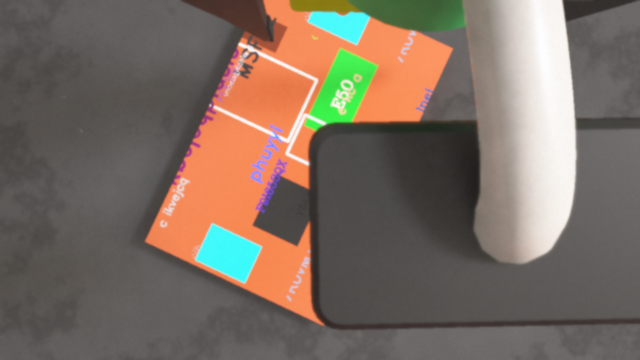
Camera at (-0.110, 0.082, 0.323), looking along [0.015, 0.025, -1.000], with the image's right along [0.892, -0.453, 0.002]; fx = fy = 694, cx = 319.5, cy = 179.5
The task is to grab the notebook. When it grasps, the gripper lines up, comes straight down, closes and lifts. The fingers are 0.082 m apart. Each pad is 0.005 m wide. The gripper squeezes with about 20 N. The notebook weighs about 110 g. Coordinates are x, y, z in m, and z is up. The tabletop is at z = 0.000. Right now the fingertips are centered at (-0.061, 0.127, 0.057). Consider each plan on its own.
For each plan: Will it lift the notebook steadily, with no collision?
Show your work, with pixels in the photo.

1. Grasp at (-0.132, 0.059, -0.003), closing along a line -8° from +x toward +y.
Open fingertips: (216, 294) and (382, 235)
Their height above the table: -0.003 m
Way in: a finger hits the table at (215, 300).
Answer: No

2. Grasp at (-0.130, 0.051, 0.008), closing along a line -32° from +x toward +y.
Open fingertips: (219, 275) and (400, 290)
Their height above the table: 0.008 m
Way in: a finger hits the notebook at (218, 271).
Answer: No
